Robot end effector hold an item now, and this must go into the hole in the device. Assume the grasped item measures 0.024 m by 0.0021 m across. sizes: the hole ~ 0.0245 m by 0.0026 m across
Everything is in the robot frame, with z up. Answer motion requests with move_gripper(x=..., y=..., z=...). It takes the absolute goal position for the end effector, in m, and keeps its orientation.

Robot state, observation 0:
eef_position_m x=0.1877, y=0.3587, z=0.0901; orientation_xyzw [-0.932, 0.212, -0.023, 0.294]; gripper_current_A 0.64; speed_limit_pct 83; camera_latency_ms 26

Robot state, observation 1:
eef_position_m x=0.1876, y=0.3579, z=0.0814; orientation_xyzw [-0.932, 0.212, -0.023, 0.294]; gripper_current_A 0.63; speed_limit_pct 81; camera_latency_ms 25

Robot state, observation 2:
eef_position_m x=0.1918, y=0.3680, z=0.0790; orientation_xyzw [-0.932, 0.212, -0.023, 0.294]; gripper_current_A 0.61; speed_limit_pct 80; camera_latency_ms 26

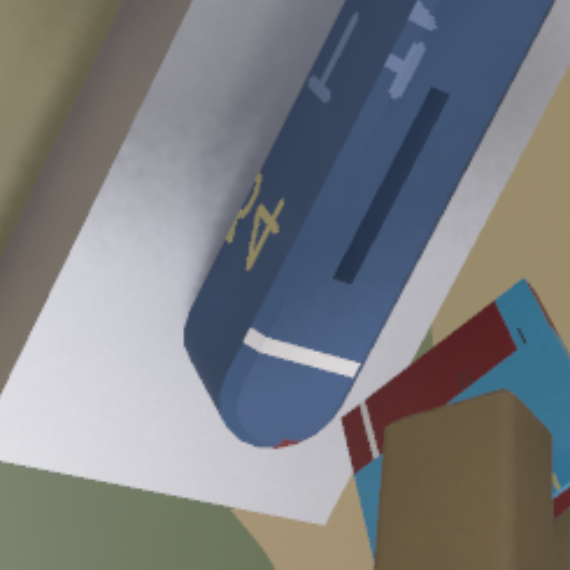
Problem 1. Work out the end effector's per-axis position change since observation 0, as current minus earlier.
x=0.0041, y=0.0093, z=-0.0111
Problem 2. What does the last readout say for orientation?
[-0.932, 0.212, -0.023, 0.294]
